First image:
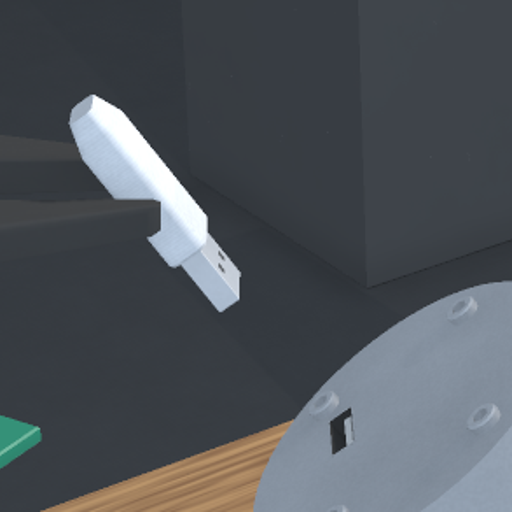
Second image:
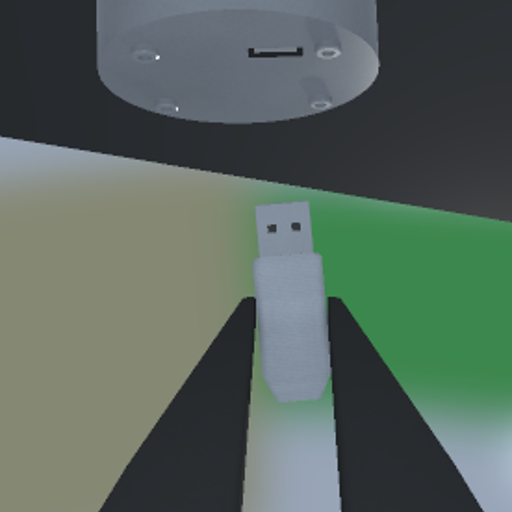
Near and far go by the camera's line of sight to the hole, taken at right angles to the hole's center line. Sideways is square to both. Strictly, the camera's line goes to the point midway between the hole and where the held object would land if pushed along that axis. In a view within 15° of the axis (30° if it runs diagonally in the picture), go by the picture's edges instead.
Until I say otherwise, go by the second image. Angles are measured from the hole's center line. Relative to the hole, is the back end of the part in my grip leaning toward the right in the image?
Yes
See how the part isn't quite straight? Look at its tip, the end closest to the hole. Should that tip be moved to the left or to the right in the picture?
Right
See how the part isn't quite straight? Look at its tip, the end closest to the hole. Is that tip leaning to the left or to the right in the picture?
Left
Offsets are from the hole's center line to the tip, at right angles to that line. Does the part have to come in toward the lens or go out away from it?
in
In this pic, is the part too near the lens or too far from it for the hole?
Too far
